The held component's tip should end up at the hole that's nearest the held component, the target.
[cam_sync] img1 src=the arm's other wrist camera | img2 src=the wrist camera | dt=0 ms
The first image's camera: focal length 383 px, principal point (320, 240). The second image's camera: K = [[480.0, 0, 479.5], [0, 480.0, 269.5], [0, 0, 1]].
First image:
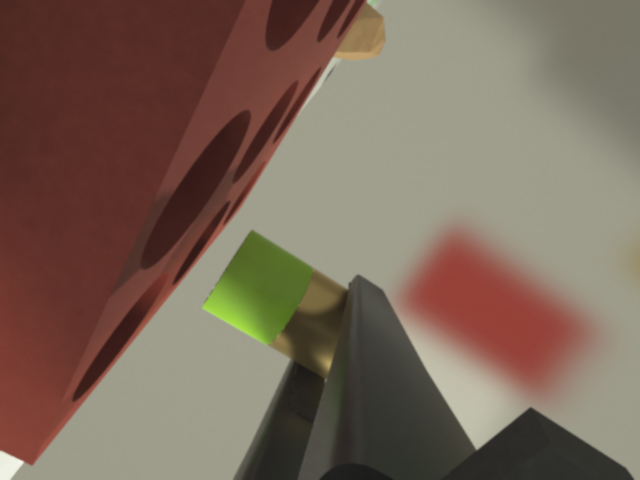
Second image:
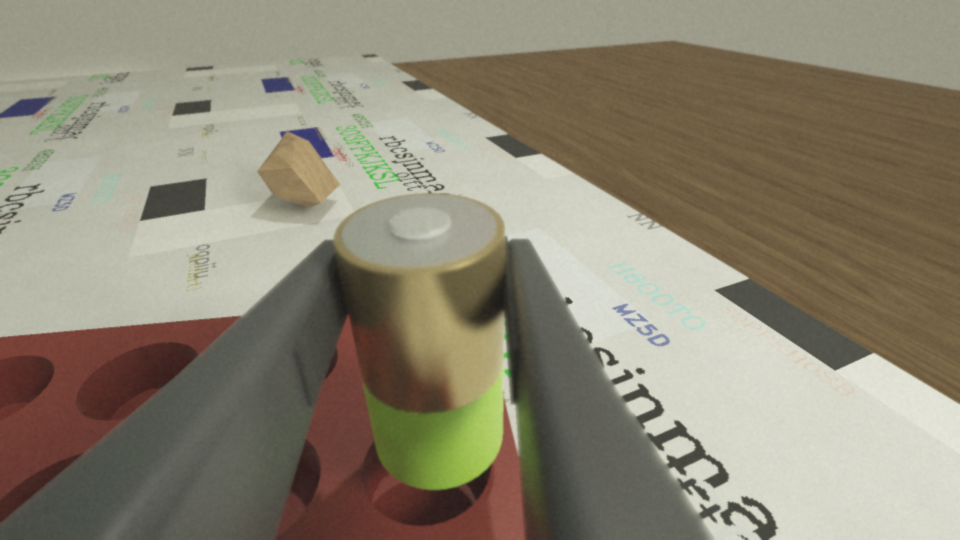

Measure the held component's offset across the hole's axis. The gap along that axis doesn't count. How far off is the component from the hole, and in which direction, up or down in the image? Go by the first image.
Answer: 3 mm down

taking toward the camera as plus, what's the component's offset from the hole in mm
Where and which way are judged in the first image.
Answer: -3 mm

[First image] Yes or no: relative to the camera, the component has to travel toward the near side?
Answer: Yes
